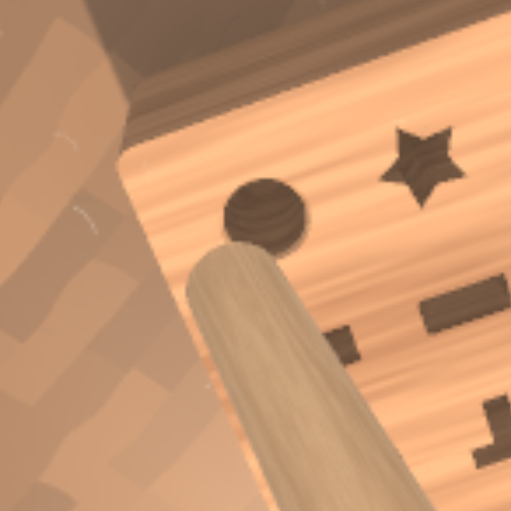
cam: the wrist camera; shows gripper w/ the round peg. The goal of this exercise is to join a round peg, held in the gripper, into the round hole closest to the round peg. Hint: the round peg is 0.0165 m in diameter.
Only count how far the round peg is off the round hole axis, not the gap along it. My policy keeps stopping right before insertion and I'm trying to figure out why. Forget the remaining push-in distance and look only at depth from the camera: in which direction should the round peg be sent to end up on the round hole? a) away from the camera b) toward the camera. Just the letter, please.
a
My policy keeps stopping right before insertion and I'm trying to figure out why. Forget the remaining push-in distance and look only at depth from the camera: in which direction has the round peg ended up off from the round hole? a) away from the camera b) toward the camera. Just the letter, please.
b
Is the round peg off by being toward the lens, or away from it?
Toward the lens, 5 mm.
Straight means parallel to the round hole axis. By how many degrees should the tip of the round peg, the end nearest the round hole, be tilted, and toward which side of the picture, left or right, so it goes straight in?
11° to the right
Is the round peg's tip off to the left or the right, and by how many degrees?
The left, 11°
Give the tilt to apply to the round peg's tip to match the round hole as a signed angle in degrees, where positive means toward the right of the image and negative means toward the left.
+11°
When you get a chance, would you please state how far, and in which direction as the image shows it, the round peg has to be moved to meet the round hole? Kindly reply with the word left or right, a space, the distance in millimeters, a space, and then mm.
right 7 mm
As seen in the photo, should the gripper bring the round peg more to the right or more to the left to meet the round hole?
It should bring it more to the right.
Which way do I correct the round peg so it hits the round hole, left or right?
right
